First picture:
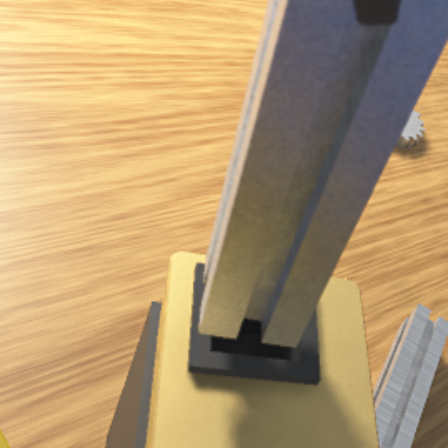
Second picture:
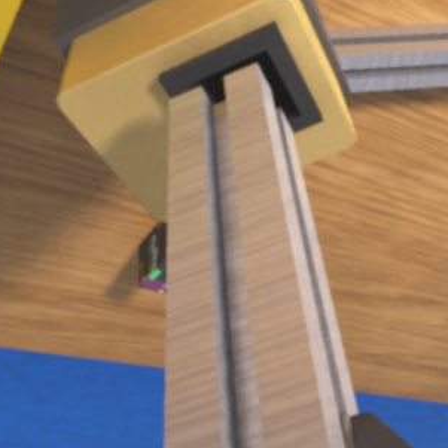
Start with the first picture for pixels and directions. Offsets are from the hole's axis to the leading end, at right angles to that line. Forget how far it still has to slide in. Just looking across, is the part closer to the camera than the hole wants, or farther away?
closer
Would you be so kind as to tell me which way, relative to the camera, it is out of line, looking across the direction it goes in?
Toward the camera
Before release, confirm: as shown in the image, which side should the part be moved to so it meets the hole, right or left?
Right
